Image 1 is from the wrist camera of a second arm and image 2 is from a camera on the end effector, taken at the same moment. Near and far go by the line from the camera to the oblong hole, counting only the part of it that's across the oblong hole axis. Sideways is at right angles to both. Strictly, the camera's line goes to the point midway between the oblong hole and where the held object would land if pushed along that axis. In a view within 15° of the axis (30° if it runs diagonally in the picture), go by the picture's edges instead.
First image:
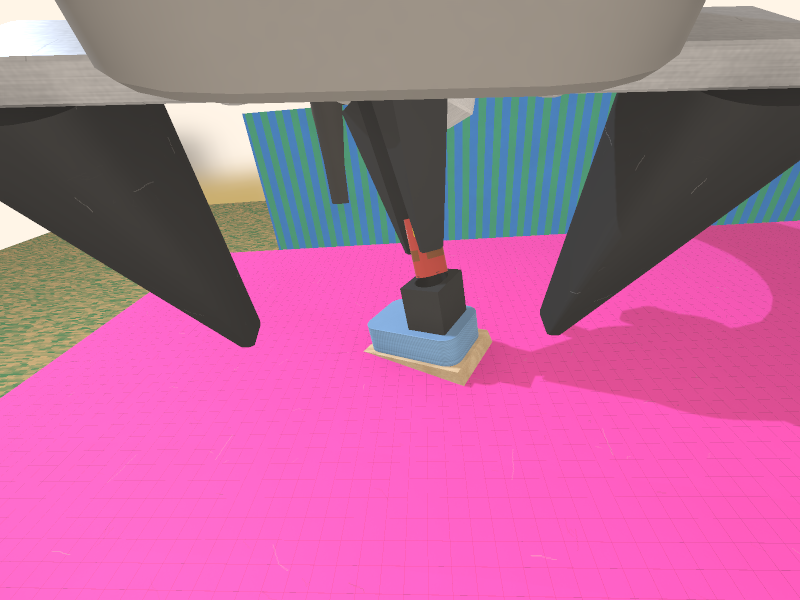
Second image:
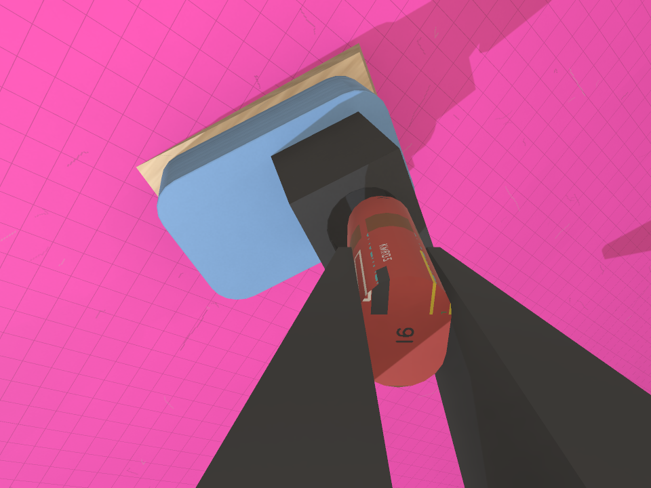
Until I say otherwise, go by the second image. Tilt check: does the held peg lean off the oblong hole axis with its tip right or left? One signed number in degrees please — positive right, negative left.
+8
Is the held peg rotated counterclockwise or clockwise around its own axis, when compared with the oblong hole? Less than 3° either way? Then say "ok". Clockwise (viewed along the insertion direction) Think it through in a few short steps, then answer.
Across its tip, its midline runs from [347, 239] to [410, 239]
Matched to the oblong hole, that would run from [349, 251] to [408, 228]
So it's rolled about 24° clockwise
Final answer: Clockwise
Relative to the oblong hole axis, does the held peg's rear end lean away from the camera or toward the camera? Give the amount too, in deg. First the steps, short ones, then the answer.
Tip at [378, 239]
30 mm back along its center line: [395, 304]
If it were straight, that would be at [428, 314]
The difference has a component of 22.8 px toward the camera
At about 3.58 px/mm, that's 22.8 / 3.58 = 6.4 mm
Its rear end leans asin(6.4 / 30) = 12° that way, so its tip points away from the camera
Final answer: 12° toward
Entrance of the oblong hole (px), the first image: [431, 278]
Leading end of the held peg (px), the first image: [432, 273]
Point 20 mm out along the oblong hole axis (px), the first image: [427, 252]
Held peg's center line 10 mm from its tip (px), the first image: [429, 259]
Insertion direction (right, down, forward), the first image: [0.18, 0.88, 0.44]
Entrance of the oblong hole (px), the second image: [369, 234]
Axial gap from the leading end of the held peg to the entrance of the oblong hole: 3.8 mm
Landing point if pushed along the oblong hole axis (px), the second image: [373, 232]
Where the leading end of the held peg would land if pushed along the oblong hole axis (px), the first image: [432, 278]
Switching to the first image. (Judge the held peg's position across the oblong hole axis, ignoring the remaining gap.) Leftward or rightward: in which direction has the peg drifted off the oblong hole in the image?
Rightward
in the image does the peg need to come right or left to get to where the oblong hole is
left
